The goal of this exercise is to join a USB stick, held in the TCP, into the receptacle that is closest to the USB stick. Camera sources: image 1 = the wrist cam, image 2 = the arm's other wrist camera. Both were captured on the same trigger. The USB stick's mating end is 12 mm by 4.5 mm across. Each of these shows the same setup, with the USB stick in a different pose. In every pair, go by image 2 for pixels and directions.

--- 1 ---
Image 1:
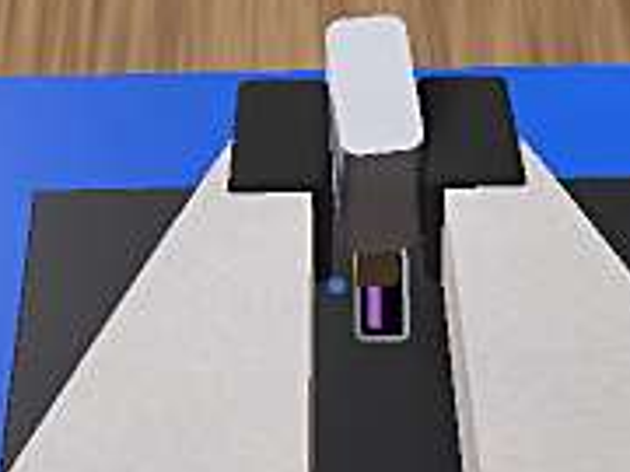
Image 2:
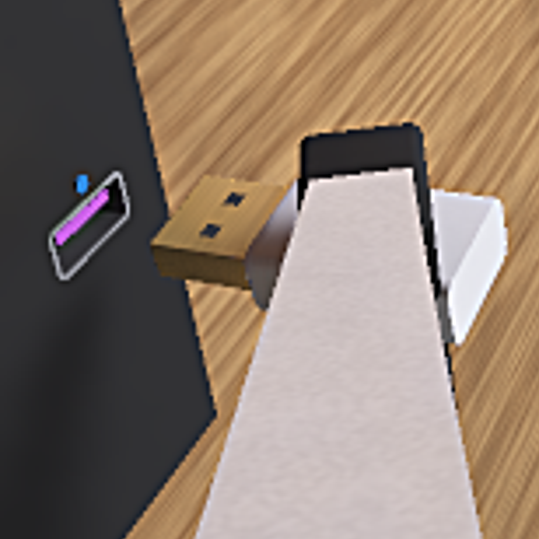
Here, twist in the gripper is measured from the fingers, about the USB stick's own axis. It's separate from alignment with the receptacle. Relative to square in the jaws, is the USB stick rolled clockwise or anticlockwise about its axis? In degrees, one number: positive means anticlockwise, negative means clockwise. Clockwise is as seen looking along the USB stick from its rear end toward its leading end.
6

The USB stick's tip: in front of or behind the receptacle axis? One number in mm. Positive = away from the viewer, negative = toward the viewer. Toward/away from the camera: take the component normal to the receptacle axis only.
-0.3

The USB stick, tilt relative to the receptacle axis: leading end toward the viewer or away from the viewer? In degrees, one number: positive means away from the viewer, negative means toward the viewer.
0
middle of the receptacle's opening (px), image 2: (90, 224)

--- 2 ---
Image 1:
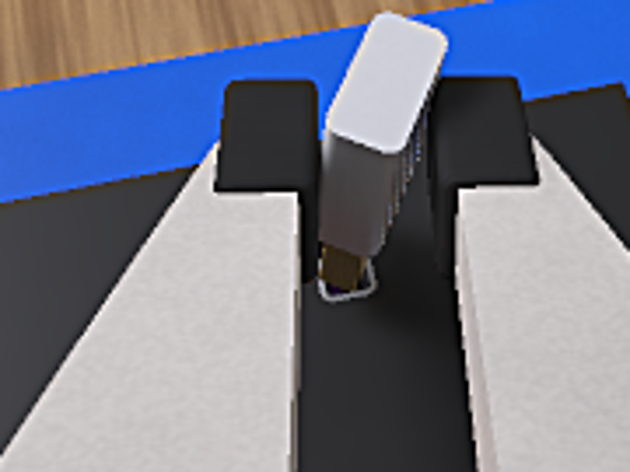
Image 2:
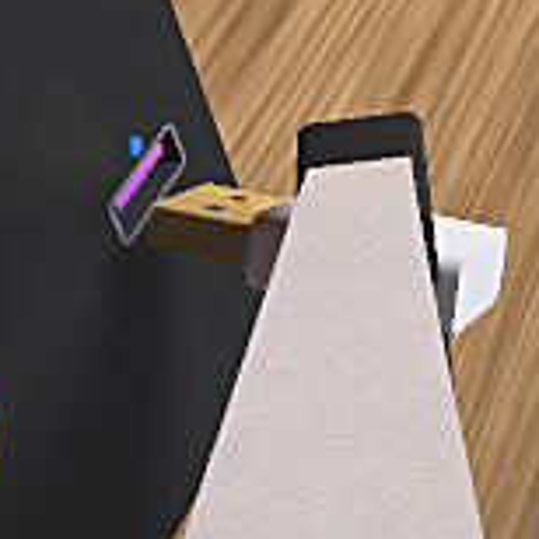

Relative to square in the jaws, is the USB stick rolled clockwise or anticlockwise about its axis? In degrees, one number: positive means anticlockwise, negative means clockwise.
-22

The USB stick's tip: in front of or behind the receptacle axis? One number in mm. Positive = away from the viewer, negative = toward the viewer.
-0.4

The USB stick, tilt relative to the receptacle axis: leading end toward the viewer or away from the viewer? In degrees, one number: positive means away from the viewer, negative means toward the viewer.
-4
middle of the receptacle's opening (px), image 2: (148, 183)

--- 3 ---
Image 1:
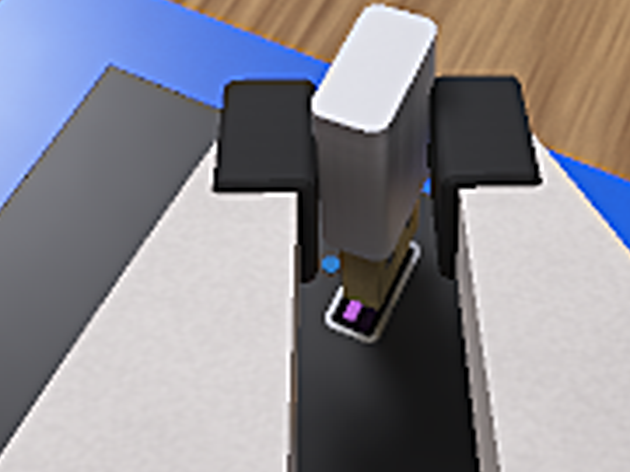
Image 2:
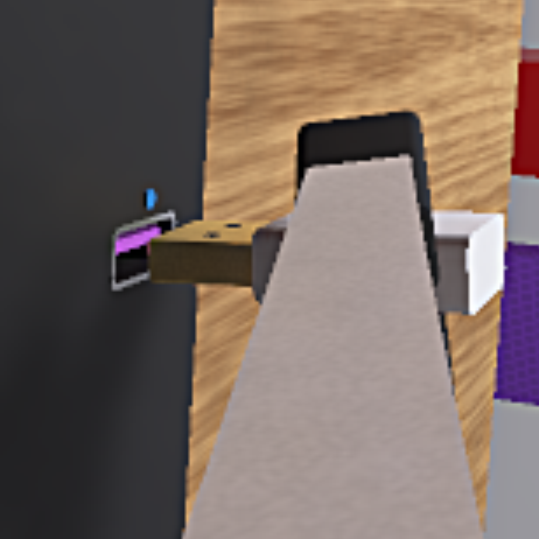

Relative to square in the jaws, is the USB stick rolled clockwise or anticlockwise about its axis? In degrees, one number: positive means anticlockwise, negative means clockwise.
-24

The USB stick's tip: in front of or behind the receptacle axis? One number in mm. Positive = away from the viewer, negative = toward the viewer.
1.6

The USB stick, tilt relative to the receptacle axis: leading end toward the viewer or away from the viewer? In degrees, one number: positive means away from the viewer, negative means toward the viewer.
1
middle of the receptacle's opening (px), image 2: (144, 249)

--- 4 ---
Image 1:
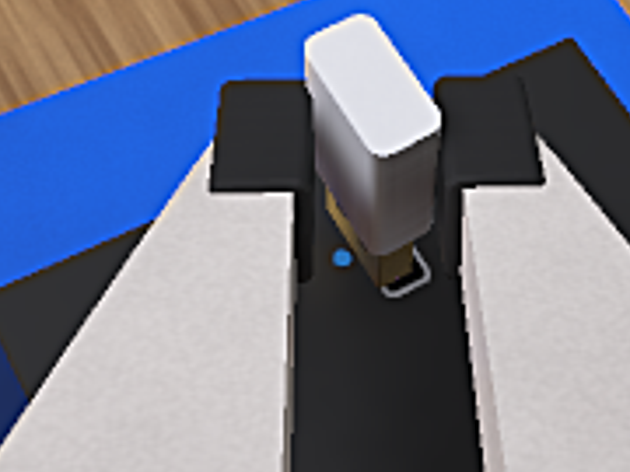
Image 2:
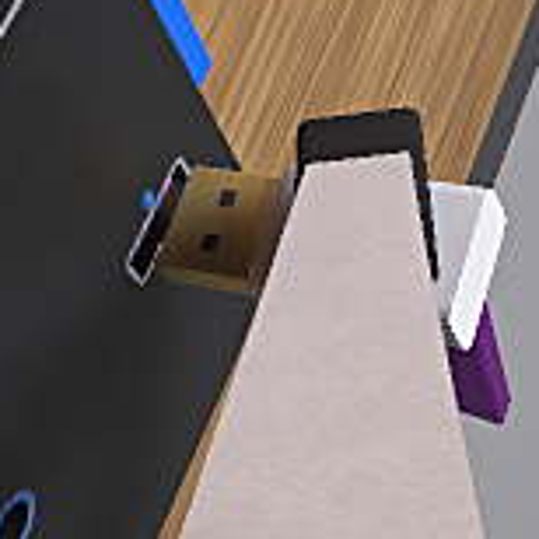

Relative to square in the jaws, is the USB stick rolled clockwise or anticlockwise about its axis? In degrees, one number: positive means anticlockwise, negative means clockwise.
29

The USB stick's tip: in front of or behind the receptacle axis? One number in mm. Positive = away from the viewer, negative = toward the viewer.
-2.8

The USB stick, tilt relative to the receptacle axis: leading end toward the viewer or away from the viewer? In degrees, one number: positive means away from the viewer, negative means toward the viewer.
8
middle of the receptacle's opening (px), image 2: (160, 220)

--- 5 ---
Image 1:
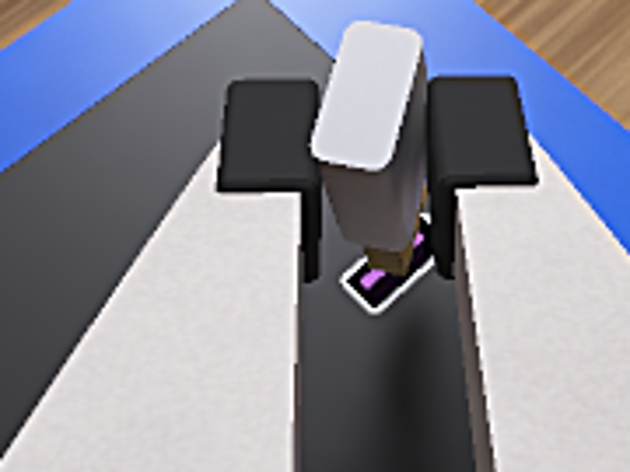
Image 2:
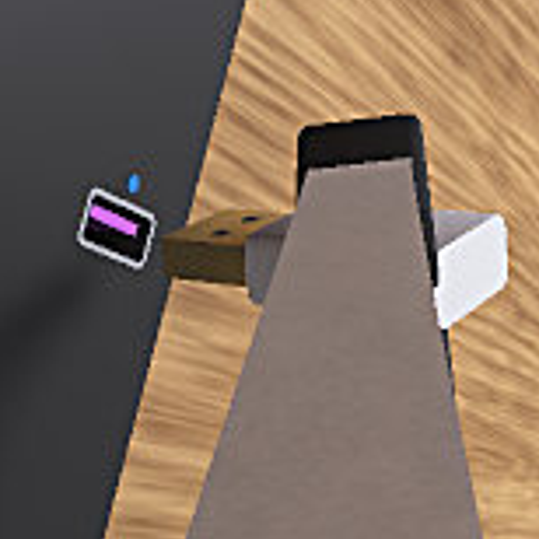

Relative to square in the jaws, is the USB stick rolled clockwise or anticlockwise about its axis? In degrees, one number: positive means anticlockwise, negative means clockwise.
-16

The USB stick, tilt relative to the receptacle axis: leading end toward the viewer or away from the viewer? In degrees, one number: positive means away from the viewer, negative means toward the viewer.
8
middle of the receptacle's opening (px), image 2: (118, 229)

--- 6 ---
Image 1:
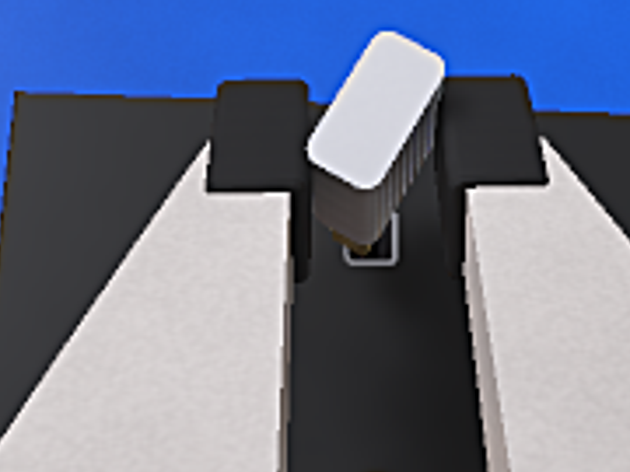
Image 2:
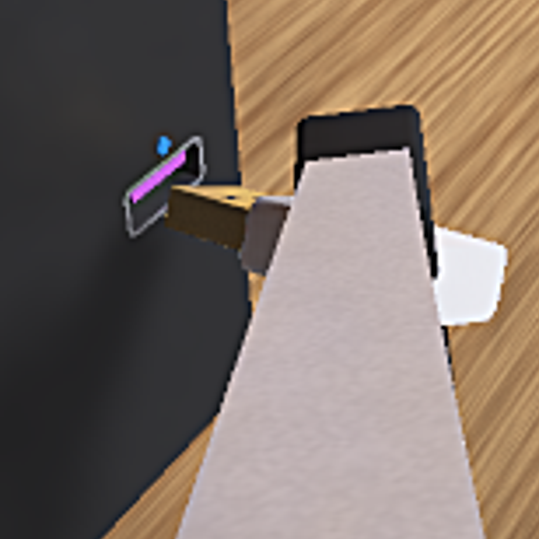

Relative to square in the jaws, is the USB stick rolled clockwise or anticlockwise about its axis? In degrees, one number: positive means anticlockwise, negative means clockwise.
-32

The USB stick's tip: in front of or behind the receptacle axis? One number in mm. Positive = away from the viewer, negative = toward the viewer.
-1.5

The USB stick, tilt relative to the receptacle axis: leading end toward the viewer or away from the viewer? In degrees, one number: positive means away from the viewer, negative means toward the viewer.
9
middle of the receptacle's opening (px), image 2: (165, 185)
